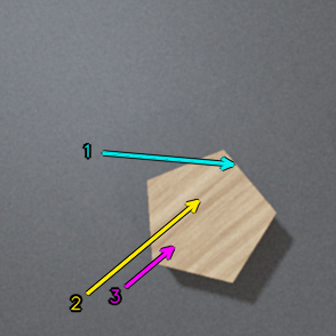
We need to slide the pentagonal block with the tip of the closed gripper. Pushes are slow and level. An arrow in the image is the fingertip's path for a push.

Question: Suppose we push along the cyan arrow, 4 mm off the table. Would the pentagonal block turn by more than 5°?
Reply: Yes
